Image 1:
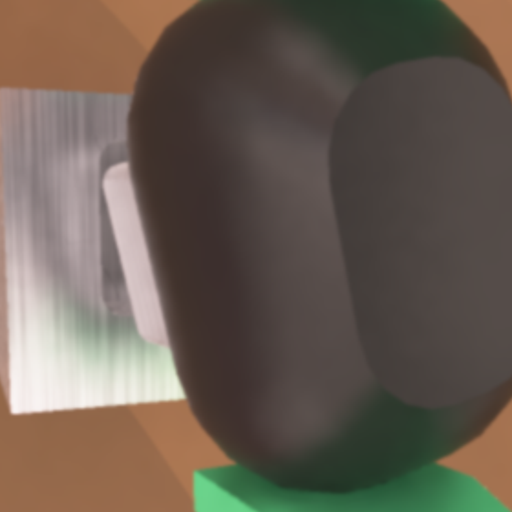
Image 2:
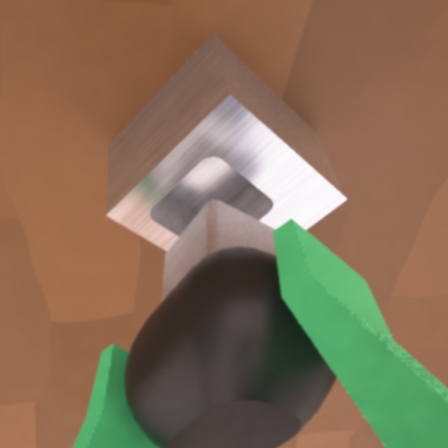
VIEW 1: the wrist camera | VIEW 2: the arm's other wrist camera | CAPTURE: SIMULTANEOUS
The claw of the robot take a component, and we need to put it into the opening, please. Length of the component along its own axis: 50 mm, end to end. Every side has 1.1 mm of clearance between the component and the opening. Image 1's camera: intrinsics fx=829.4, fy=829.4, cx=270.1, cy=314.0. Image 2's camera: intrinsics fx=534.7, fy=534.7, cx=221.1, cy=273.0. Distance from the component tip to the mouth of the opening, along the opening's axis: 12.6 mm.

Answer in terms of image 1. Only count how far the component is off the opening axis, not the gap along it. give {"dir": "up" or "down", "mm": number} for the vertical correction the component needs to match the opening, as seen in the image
{"dir": "up", "mm": 1.0}
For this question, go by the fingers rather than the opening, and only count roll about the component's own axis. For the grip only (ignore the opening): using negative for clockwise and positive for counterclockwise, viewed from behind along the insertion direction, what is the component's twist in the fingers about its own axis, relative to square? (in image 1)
12°
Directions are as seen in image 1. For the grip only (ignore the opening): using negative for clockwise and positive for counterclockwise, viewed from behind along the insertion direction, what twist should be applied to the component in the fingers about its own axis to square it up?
-12°
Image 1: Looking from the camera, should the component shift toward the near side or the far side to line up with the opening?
Far side
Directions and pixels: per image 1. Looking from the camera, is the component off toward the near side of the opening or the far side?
Near side
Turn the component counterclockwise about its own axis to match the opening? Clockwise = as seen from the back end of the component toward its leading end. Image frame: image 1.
No
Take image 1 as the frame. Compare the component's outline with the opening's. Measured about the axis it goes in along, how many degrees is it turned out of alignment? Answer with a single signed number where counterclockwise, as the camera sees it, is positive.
+12 degrees
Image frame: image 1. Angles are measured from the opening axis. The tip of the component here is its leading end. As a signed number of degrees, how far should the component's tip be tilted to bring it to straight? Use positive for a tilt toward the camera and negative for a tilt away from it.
-4°
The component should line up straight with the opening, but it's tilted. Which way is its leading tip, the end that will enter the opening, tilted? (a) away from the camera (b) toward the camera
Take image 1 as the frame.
b
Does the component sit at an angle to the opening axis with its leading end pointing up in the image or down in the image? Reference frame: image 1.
Down
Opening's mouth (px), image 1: (186,228)
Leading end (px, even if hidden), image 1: (200,239)
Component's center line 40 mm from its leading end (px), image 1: (372,236)
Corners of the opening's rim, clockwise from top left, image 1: (98,138), (266,144), (264,309), (101,317)
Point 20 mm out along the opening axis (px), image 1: (232,238)
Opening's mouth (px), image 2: (212,209)
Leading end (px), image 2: (225,245)
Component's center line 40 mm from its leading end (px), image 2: (229,389)
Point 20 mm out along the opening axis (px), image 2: (222,265)
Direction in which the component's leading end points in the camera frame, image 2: [-0.02, -0.72, 0.69]
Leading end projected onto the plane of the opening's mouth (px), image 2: (218,211)
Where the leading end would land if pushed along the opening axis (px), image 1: (174,233)
